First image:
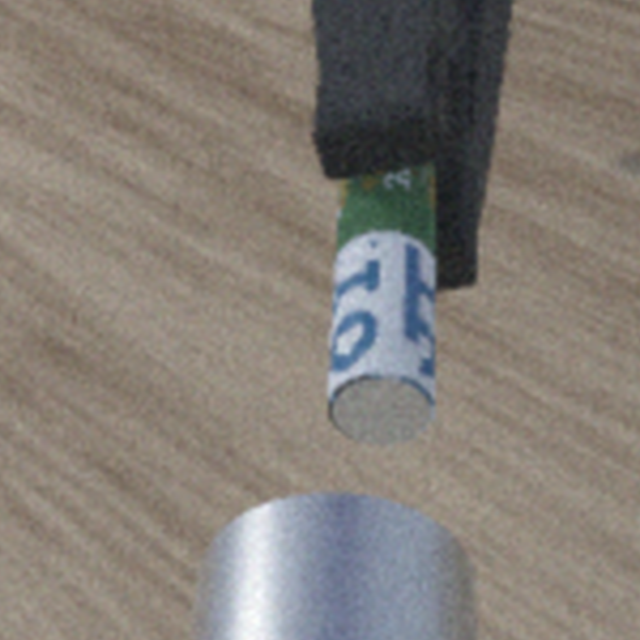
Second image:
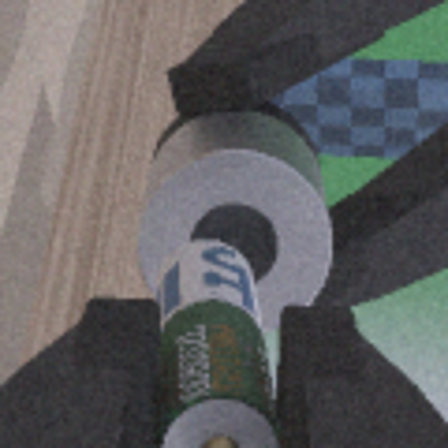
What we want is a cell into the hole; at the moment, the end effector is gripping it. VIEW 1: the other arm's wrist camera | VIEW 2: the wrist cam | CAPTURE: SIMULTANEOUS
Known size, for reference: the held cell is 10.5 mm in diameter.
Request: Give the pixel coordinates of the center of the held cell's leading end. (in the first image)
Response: x=381, y=412
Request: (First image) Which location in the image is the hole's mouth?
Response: x=336, y=584
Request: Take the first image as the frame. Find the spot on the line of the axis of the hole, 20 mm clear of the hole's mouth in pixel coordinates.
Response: x=342, y=423
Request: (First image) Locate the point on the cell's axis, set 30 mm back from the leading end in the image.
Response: x=387, y=207
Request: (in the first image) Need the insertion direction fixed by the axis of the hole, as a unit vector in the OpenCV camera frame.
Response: [-0.01, 0.71, -0.71]
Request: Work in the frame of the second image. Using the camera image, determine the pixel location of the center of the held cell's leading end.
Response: x=204, y=285
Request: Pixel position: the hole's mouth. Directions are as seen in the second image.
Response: x=234, y=246
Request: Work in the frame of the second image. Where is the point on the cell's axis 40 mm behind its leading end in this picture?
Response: x=218, y=435
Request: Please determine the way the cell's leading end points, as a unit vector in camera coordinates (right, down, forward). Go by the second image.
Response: [-0.06, -0.17, 0.98]
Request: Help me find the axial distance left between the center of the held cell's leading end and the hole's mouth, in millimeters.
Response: 24 mm
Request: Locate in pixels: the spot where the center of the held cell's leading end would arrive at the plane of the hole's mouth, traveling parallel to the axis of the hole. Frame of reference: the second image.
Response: x=209, y=220
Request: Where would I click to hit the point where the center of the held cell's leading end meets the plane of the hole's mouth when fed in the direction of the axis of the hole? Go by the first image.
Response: x=379, y=602
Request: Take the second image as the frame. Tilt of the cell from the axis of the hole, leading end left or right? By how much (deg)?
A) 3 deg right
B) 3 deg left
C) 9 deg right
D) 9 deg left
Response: B
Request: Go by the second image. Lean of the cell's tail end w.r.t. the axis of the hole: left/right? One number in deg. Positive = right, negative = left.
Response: 3
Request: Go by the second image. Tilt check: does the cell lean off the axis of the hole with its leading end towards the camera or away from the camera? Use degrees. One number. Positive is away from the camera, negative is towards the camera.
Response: 1
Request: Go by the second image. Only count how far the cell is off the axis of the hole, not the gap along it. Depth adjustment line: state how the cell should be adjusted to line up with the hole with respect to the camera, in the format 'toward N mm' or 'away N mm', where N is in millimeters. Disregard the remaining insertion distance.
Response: away 3 mm
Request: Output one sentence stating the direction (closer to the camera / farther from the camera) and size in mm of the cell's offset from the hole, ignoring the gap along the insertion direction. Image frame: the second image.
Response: The cell is 3 mm closer to the camera.
